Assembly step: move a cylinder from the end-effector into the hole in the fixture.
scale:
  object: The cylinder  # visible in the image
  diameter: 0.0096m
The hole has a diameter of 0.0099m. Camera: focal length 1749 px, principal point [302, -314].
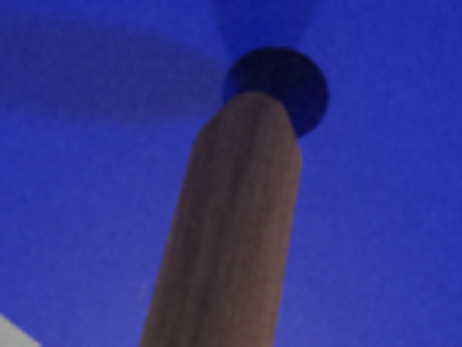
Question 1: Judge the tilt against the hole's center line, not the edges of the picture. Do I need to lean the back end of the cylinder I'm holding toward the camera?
Yes.
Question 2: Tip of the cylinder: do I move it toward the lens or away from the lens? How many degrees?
Away from the lens, 2°
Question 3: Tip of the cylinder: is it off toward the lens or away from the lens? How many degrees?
Toward the lens, 2°
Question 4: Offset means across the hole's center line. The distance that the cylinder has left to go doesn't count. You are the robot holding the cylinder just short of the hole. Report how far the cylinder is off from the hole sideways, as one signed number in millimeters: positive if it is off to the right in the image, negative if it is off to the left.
-1.7 mm
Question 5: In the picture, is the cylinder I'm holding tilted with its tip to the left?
No
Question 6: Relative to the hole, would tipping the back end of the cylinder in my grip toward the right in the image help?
Yes
